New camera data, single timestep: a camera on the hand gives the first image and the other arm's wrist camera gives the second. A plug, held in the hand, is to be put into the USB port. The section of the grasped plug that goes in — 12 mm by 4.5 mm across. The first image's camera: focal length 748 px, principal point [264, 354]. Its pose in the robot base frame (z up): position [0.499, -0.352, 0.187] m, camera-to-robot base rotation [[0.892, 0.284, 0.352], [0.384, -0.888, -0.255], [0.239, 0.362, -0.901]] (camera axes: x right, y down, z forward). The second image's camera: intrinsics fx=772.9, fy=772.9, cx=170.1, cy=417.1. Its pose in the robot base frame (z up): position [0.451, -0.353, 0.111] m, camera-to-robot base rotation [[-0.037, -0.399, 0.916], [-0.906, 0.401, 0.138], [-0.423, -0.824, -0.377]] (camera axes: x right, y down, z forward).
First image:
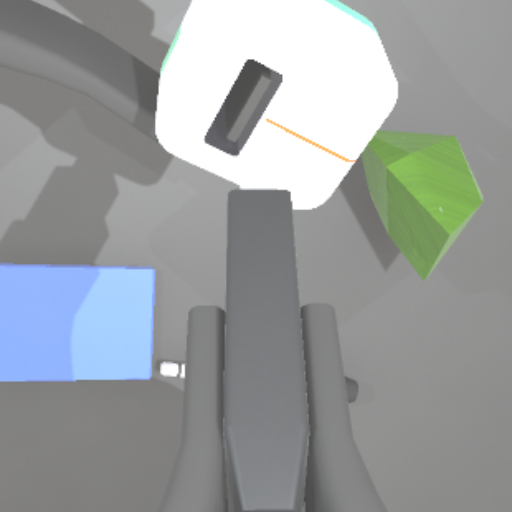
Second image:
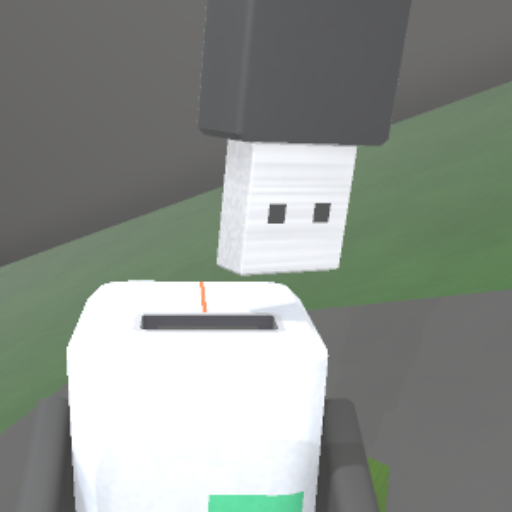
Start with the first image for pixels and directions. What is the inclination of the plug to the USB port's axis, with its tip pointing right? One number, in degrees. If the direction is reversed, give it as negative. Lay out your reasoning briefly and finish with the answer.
Tip at [257, 187]
30 mm back along its center line: [262, 357]
If it were straight, that would be at [271, 345]
The difference has a component of 10.3 px left
At about 9.57 px/mm, that's 10.3 / 9.57 = 1.1 mm
Its rear end leans asin(1.1 / 30) = 2° that way, so its tip points right
Answer: 2
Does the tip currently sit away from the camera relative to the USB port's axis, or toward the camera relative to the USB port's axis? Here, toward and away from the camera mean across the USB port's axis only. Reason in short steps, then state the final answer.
The first image: tip at [257, 187], USB port at [242, 109]
The second image: tip at [278, 267], USB port at [208, 322]
Let g be the gap along the axis, d the offset away from the first image's camera, and s the offset to the right in the first image
s ≈ 1.2 mm
In the first image it looks 9.9 mm out along the axis: 0.45 g + 0.89 d - 0.01 s = 9.9
In the second image it looks 5.5 mm out along the axis: 0.96 g + 0.16 d + 0.23 s = 5.5
Solving: g = 3.9 mm, d = 9.2 mm
Answer: away
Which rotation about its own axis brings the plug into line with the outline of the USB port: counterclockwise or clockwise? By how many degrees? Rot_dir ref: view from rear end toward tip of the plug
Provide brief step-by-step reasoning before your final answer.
Across its tip, its midline runs from [240, 188] to [274, 187]
Matched to the USB port, that would run from [242, 181] to [272, 194]
So it's rolled about 29° counterclockwise
Answer: clockwise, 29°
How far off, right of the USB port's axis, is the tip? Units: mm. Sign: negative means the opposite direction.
1.2
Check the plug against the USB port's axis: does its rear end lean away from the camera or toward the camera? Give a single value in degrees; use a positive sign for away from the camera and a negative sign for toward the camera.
3
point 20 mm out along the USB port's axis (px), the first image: [248, 197]
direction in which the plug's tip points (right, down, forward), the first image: [-0.02, -0.75, 0.67]
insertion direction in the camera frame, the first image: [-0.05, -0.70, 0.71]
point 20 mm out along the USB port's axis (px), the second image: [213, 92]
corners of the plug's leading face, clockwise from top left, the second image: [215, 265], [311, 260], [339, 270], [240, 276]
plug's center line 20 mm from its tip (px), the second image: [305, 45]
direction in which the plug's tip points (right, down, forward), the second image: [-0.07, 0.91, 0.40]
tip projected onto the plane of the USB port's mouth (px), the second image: [276, 305]
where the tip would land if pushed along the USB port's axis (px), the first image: [256, 172]
